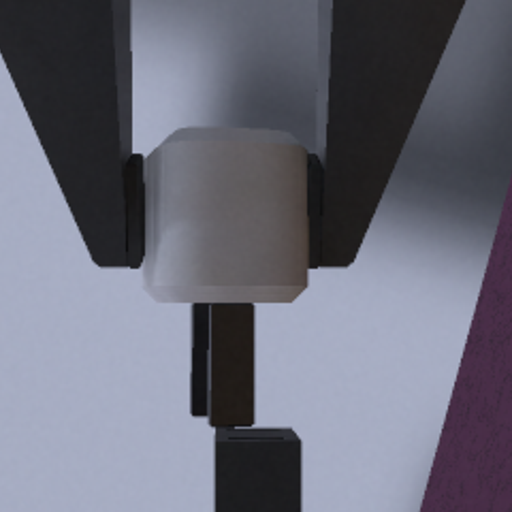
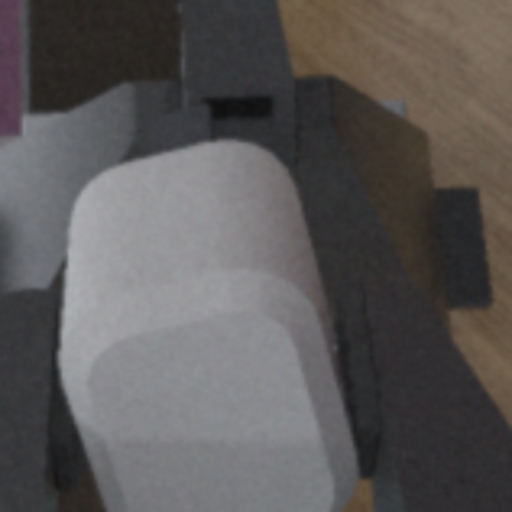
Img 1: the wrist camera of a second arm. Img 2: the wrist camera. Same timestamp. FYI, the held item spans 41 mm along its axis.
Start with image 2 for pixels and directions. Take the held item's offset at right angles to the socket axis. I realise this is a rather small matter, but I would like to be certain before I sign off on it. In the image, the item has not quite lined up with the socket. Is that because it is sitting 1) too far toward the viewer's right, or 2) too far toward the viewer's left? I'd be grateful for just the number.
2
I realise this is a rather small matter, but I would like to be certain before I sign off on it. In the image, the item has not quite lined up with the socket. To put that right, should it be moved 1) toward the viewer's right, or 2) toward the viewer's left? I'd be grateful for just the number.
1
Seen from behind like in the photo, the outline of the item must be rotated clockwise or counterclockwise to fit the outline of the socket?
clockwise
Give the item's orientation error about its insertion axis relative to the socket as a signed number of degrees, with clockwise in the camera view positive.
-13°
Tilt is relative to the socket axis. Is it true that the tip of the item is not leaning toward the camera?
No
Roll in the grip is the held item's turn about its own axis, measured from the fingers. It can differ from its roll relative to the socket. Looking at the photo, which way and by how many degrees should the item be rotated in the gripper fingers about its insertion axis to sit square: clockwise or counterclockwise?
clockwise, 14°
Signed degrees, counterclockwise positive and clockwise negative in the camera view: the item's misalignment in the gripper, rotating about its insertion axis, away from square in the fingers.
14°
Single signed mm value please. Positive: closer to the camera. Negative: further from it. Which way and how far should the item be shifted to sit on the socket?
-1.2
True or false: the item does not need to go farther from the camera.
False
